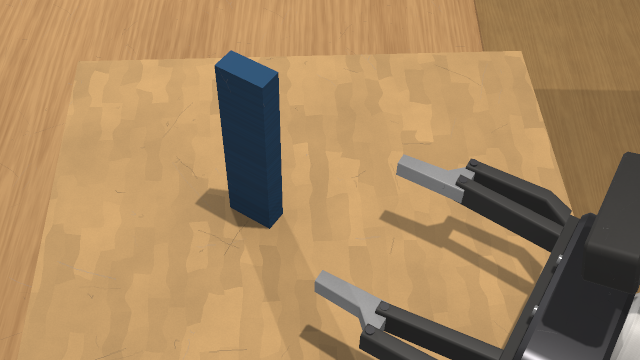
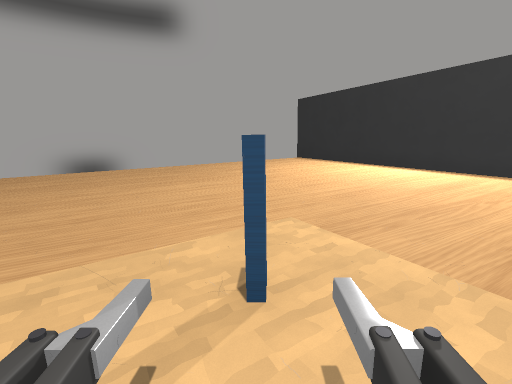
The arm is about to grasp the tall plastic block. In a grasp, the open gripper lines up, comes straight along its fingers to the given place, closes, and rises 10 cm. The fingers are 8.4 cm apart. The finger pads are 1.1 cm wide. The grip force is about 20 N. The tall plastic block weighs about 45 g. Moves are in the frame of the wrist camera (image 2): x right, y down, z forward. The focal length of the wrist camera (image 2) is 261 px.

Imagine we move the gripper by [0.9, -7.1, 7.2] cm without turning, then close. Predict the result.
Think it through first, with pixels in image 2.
Open fingertips: [202, 157] and [316, 155]
Their height above the table: 10.3 cm
Way in: clear.
The fingers overlap it by 2.7 cm from their tips.
Width at the pads: 1.4 cm
Once gripped, the pads press on it head-on.
Weight: about 45 g
Center of mass: [256, 217]
The pads can hold that.
Answer: It's held firmly, and lifts cleanly.

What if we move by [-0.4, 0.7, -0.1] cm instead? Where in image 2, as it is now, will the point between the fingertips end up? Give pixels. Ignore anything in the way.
[233, 304]

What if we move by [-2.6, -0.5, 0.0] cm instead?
[185, 277]
